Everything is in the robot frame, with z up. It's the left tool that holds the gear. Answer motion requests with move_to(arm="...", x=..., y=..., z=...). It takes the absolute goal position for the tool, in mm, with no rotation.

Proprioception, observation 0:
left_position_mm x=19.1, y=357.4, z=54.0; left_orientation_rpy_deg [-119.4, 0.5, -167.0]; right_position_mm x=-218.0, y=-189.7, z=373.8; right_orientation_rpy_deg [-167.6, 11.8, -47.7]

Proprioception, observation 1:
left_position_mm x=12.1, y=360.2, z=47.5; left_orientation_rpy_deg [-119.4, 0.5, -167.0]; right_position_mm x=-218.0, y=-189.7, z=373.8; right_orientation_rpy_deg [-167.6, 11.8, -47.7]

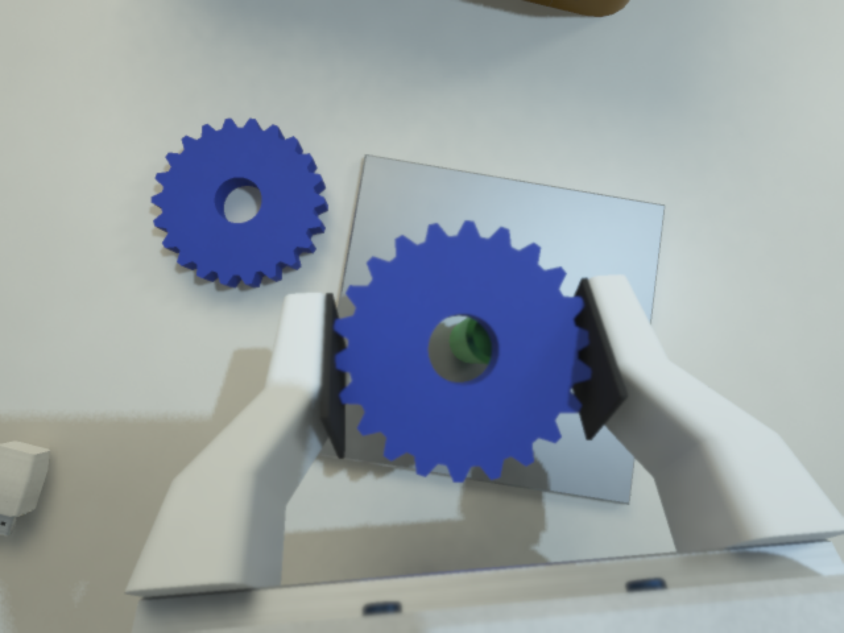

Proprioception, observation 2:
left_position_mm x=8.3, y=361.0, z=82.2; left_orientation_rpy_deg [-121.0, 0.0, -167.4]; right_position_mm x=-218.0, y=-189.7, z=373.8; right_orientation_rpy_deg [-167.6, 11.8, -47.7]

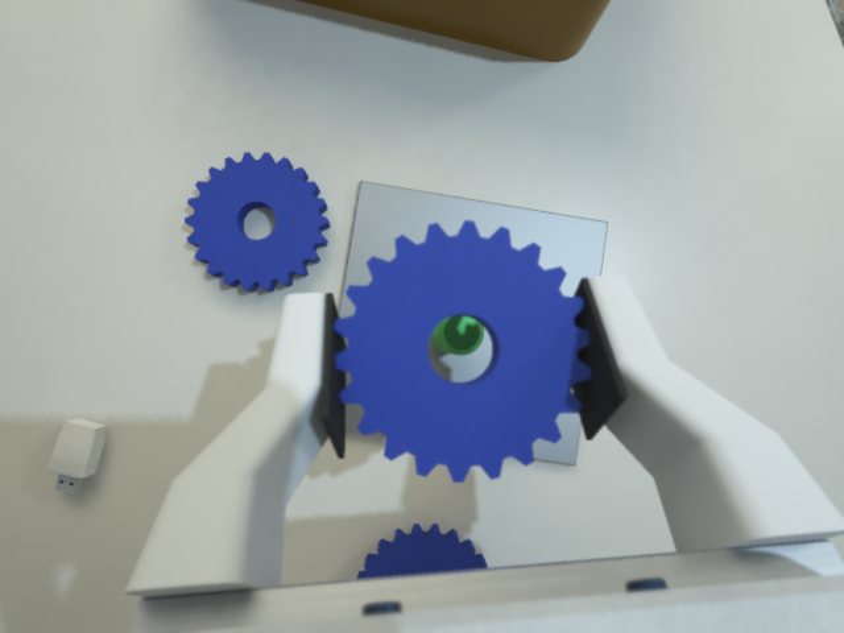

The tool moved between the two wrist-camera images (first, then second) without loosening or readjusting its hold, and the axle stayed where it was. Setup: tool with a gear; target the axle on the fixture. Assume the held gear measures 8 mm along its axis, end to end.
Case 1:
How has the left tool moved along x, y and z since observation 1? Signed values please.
x=-3.8, y=0.8, z=34.7
